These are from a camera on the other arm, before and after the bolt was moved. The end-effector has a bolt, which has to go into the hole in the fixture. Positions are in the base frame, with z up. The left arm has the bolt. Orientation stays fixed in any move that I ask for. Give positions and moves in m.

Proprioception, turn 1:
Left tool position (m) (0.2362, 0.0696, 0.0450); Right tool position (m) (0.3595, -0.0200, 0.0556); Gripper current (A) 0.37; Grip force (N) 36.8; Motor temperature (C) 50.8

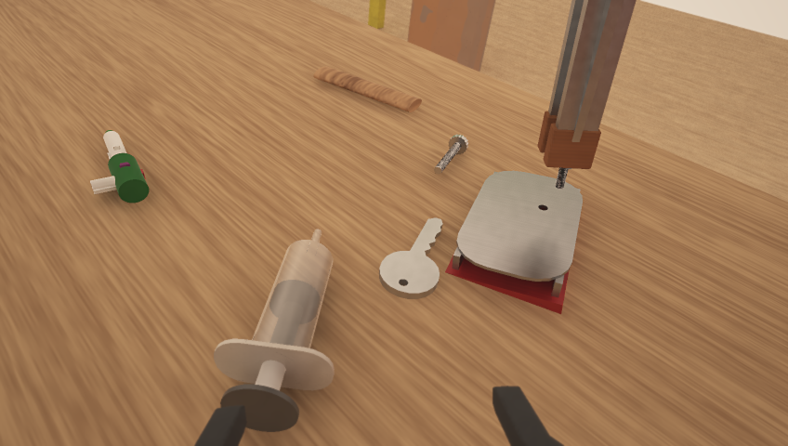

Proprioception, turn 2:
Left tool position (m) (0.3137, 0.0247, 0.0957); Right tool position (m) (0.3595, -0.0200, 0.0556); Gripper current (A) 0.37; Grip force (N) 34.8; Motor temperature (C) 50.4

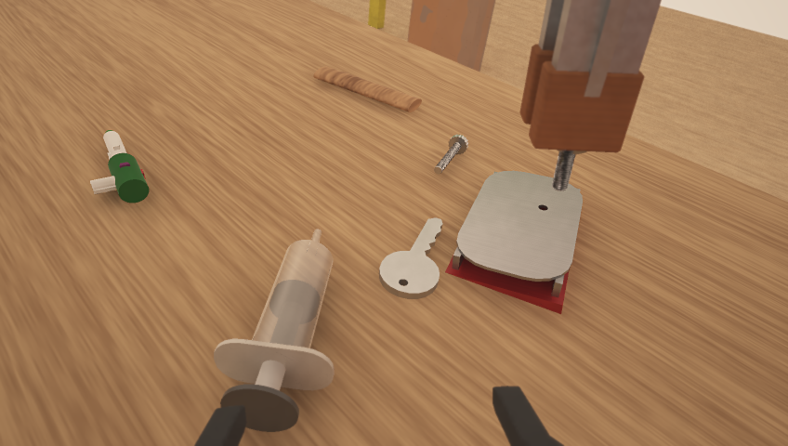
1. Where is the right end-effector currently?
(0.3595, -0.0200, 0.0556)
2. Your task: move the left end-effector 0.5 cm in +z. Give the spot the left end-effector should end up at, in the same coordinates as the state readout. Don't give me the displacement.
(0.3137, 0.0247, 0.1007)
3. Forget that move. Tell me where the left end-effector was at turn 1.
(0.2362, 0.0696, 0.0450)
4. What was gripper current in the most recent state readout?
0.37 A
